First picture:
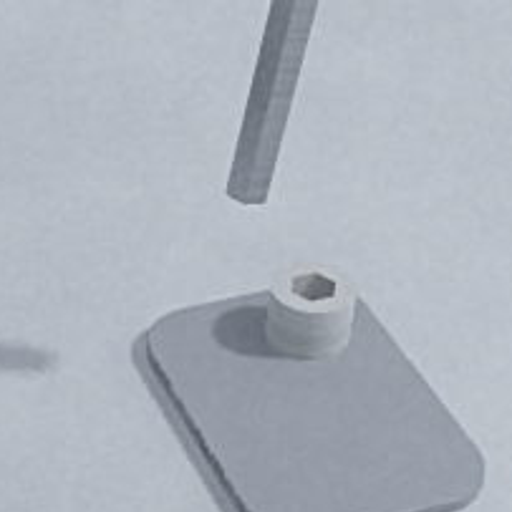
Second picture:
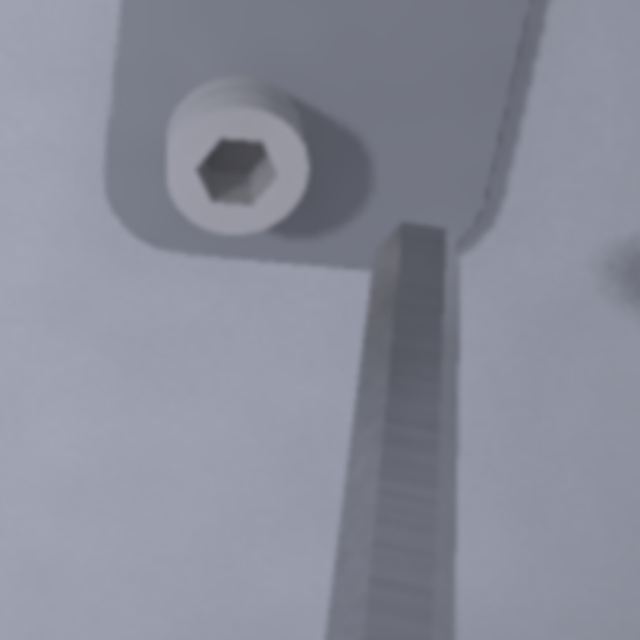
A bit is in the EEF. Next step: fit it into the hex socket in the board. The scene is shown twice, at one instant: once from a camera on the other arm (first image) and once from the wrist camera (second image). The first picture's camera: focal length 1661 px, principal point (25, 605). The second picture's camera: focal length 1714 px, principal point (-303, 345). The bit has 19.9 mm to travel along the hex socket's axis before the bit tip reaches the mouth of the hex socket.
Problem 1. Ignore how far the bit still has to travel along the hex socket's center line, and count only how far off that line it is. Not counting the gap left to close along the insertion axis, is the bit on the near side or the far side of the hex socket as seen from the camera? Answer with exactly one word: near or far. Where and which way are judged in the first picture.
near
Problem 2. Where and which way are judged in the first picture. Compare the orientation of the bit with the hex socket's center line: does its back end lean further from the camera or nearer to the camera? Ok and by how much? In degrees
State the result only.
further, 3°
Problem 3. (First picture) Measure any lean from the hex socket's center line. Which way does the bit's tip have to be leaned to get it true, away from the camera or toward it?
Away
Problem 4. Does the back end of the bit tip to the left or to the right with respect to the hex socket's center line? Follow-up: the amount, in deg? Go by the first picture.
right, 8°
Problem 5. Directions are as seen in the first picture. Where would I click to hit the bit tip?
(246, 194)
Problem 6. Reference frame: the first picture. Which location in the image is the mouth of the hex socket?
(313, 286)
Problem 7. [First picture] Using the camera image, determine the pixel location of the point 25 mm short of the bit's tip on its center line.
(289, 23)
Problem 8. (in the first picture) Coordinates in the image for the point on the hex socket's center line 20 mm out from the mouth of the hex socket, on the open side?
(328, 169)
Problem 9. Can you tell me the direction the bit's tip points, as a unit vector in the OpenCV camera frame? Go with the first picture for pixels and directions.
[-0.13, 0.70, 0.71]
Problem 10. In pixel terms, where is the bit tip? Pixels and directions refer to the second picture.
(417, 256)
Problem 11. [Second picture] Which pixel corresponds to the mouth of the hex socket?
(236, 172)
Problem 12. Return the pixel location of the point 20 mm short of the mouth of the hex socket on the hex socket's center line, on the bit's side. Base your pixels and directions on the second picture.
(244, 261)
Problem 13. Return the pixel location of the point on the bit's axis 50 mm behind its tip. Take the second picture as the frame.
(393, 586)
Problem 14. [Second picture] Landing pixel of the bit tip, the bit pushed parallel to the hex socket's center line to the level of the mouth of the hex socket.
(390, 165)
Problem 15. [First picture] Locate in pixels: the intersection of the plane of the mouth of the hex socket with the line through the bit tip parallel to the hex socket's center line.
(235, 311)
